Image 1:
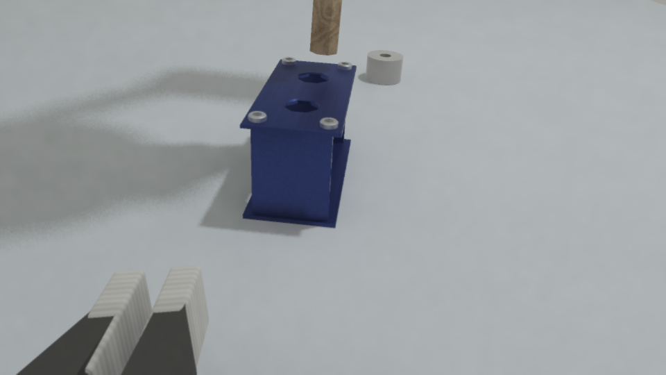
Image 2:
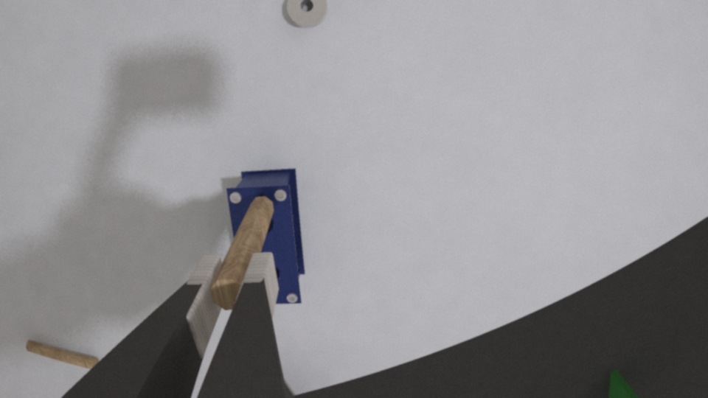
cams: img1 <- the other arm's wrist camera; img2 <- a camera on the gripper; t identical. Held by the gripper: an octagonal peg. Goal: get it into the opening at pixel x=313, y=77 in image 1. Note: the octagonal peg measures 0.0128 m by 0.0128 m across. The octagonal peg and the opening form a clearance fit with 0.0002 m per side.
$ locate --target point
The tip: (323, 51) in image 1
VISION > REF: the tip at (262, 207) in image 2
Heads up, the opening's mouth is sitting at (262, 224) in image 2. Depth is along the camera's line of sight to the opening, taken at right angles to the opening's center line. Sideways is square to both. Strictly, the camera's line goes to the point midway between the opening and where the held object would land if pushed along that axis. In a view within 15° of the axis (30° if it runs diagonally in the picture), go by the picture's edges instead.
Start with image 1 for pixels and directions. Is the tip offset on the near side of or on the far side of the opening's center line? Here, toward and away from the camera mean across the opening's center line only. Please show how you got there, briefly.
Image 1: tip at (323, 51), opening at (313, 77)
Image 2: tip at (262, 207), opening at (262, 224)
Let g be the gap along the axis, d the offset away from image 1's camera, and s the offset to the right in image 1
s ≈ 4.4 mm
In image 1 it looks 12.5 mm out along the axis: 0.94 g + 0.33 d = 12.5
In image 2 it looks -8.8 mm out along the axis: 0.41 g - 0.75 d - 0.53 s = -8.8
Solving: g = 8.6 mm, d = 13.3 mm
So: far side
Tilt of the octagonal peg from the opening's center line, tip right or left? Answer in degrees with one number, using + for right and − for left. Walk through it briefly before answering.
Tip at (323, 51)
10 mm back along its center line: (325, 29)
If it were straight, that would be at (324, 29)
The difference has a component of 0.7 px right
At about 2.15 px/mm, that's 0.7 / 2.15 = 0.3 mm
Its rear end leans asin(0.3 / 10) = 2° that way, so its tip points left
So: -2
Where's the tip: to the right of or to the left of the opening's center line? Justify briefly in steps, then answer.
Tip at (323, 51), opening at (313, 77)
Gap along the axis ≈ 8.7 mm
Pushed straight in, it lands at (322, 68)
Its miss has a component of 9.4 px right
Scale that way ≈ 2.12 px/mm
Offset = 9.4 / 2.12 = 4.4 mm
So: right
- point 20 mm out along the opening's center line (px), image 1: (314, 34)
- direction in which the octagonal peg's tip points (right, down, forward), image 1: [-0.09, 0.86, 0.50]
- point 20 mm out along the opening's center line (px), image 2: (256, 237)
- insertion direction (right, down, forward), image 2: [-0.05, -0.31, 0.95]
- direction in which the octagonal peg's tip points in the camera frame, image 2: [-0.08, -0.31, 0.95]
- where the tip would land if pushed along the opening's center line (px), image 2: (264, 202)
